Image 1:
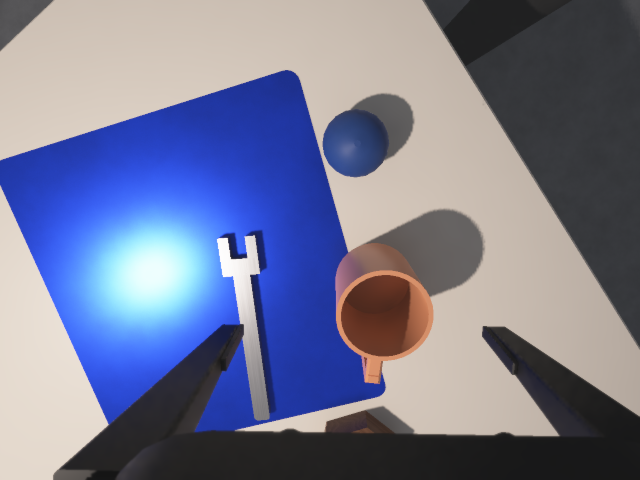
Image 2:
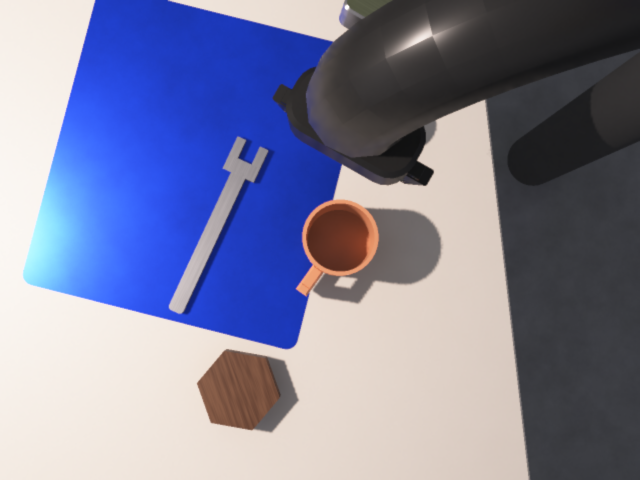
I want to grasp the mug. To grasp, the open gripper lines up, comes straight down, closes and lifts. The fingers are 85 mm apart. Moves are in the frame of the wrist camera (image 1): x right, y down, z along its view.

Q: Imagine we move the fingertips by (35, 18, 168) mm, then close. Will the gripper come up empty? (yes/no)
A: no

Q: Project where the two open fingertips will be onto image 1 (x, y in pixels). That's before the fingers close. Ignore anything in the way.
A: (330, 304) and (440, 305)
